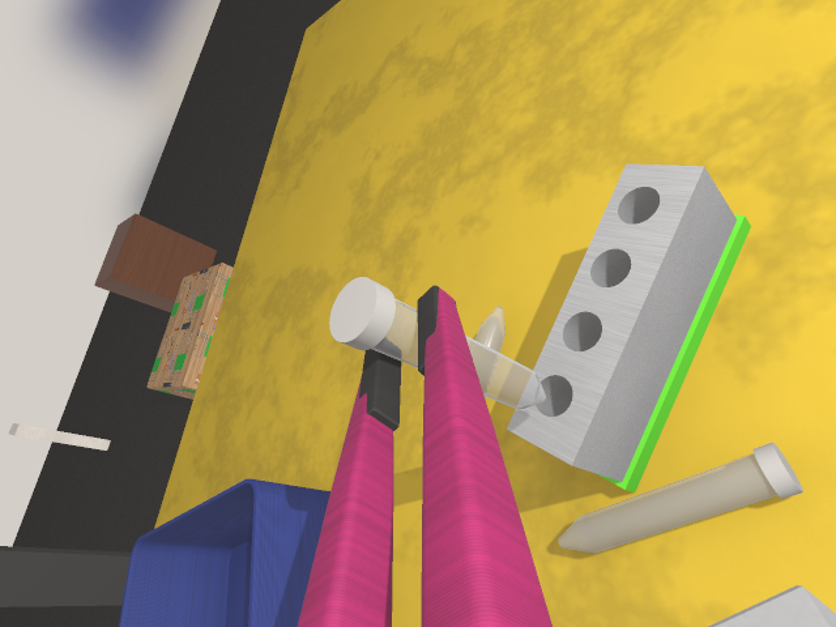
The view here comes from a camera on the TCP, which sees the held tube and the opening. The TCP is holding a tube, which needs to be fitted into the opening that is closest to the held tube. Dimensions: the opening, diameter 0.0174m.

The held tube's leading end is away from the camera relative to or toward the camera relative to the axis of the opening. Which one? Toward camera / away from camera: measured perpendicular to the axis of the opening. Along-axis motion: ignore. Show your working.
Tip at x=541, y=397, opening at x=553, y=395
Gap along the axis ≈ 12.8 mm
Pushed straight in, it lands at x=557, y=405
Its miss has a component of 8.2 px toward the camera
Scale that way ≈ 2.17 px/mm
Offset = 8.2 / 2.17 = 3.8 mm
Answer: toward

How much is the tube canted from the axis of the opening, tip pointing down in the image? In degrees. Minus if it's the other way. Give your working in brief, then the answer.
Tip at x=541, y=397
50 mm back along its center line: x=461, y=360
If it were straight, that would be at x=461, y=360
The difference has a component of 0.5 px up in the image
At about 3.06 px/mm, that's 0.5 / 3.06 = 0.2 mm
Its rear end leans asin(0.2 / 50) = 0° that way
Answer: 0
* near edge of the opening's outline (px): x=570, y=403
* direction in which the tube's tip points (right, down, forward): [0.67, 0.35, 0.66]
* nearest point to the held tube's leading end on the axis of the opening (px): x=536, y=387
